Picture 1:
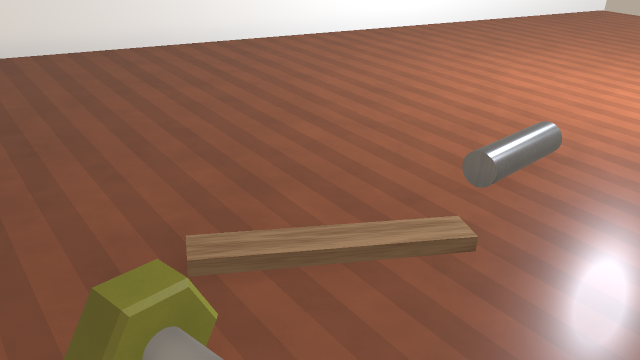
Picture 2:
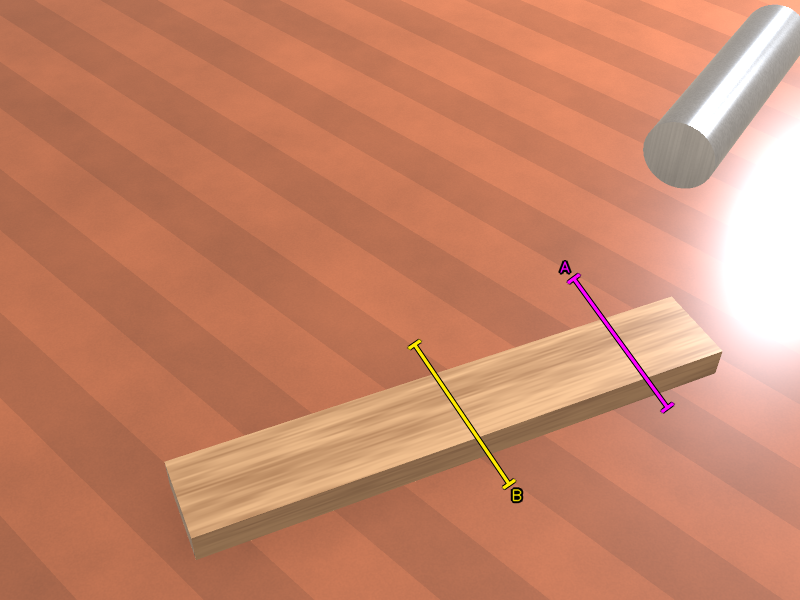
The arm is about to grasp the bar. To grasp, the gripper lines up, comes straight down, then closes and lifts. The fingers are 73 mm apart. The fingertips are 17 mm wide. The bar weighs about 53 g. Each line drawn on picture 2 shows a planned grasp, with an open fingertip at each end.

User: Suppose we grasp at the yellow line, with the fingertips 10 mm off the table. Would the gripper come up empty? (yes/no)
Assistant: no
